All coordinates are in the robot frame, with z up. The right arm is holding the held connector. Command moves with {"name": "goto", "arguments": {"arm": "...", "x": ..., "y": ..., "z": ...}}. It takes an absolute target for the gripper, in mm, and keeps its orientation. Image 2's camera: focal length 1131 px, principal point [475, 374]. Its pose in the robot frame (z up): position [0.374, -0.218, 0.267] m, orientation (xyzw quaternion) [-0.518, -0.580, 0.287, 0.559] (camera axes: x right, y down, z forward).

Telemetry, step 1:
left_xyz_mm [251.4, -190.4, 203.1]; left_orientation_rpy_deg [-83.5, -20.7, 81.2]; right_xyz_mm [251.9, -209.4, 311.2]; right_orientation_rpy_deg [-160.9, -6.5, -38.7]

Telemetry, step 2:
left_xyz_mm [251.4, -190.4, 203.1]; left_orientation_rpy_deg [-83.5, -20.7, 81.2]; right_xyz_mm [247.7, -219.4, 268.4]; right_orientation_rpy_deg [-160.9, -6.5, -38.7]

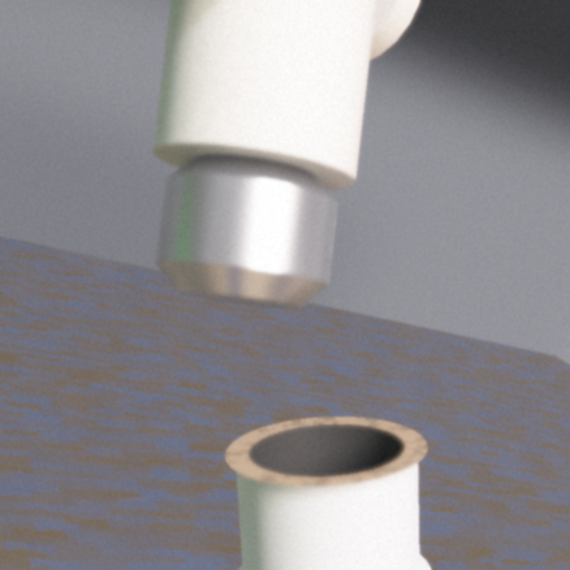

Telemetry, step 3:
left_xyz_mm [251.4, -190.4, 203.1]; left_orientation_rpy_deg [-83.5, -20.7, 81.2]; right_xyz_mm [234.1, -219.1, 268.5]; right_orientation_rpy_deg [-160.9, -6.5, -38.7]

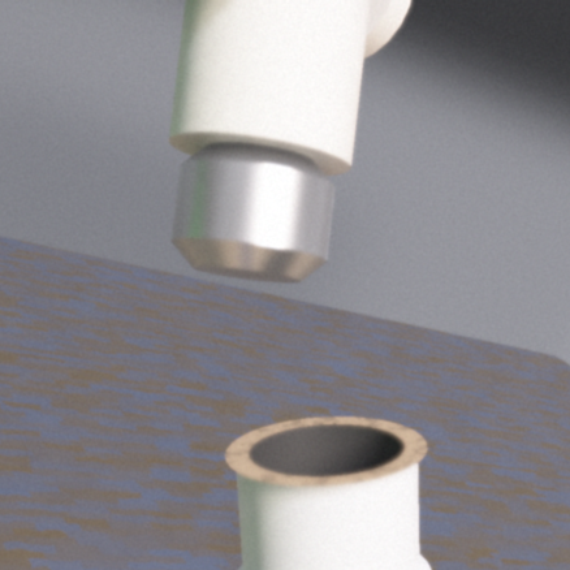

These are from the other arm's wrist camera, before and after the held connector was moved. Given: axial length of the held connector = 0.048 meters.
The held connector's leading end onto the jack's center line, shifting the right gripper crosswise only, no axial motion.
{"name": "goto", "arguments": {"arm": "right", "x": 240.3, "y": -211.4, "z": 271.4}}
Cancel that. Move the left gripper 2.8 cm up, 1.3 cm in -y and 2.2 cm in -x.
{"name": "goto", "arguments": {"arm": "left", "x": 229.4, "y": -203.4, "z": 231.1}}
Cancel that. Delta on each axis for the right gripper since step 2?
[-13.6, 0.3, 0.1]
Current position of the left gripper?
[251.4, -190.4, 203.1]
